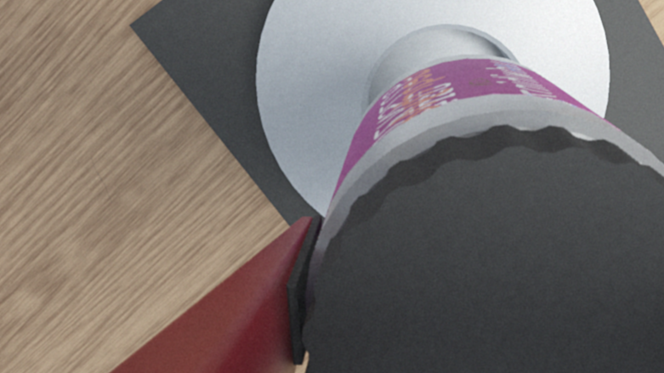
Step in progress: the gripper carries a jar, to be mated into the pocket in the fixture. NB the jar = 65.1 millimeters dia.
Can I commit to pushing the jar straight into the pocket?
Yes. It's lined up and straight, so guide it straight in.
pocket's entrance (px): (446, 112)
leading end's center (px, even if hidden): (467, 175)
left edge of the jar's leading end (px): (354, 175)
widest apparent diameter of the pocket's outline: 162 px
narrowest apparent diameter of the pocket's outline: 158 px
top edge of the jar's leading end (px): (471, 61)
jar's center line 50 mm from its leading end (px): (492, 252)
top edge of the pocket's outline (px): (448, 29)
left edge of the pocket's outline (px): (366, 112)
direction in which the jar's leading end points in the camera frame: [-0.02, -0.31, 0.95]
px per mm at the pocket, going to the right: 2.4
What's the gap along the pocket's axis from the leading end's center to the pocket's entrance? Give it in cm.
Hard to tell when looking along the axis: roughly 6.80 to 9.40 cm. A look from the side would help.
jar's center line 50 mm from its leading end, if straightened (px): (493, 250)
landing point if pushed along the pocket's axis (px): (446, 111)
